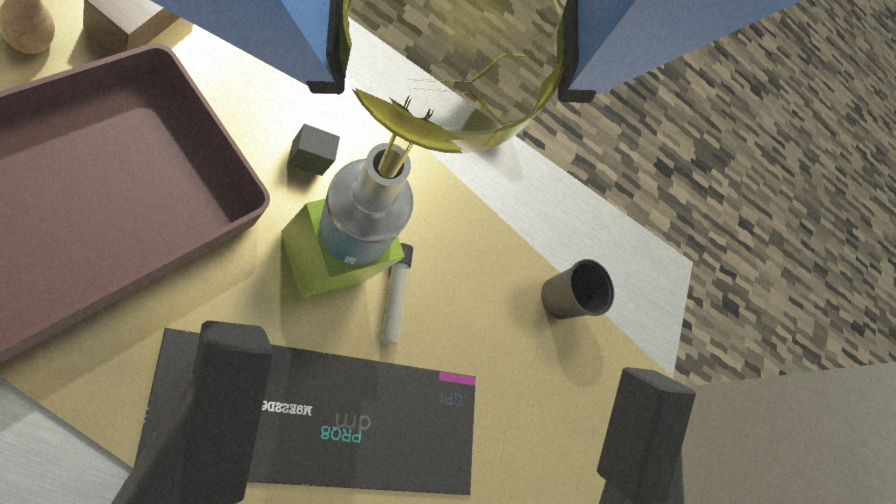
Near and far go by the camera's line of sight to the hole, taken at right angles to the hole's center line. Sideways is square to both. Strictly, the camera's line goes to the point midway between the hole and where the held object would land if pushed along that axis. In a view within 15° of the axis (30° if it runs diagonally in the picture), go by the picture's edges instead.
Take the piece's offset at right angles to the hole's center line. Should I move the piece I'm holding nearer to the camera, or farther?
I should move it farther.
